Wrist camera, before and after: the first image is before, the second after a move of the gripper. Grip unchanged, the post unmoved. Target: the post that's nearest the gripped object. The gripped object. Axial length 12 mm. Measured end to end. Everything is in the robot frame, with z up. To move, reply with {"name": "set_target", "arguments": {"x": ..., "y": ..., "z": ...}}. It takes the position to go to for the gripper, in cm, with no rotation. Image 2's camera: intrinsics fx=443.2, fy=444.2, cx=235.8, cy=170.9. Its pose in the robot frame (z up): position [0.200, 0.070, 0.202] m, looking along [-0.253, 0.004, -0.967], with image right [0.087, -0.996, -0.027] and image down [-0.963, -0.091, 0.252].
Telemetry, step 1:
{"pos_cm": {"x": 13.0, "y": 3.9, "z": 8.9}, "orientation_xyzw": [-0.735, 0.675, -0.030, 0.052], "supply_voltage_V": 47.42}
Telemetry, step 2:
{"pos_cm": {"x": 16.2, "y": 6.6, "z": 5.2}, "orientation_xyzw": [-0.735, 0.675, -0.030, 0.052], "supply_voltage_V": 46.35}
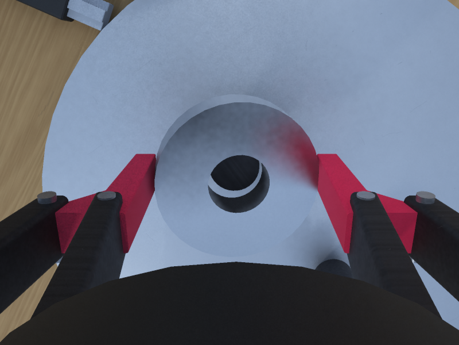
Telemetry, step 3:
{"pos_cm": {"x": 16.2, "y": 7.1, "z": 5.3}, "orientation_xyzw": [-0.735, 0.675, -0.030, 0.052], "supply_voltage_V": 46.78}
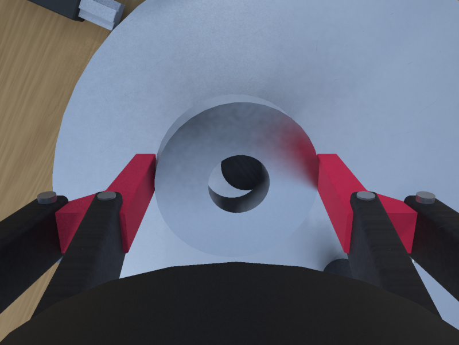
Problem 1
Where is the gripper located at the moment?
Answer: {"x": 16.2, "y": 7.1, "z": 5.3}
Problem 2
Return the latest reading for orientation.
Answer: [-0.735, 0.675, -0.030, 0.052]
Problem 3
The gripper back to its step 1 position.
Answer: {"name": "set_target", "arguments": {"x": 13.0, "y": 3.9, "z": 8.9}}
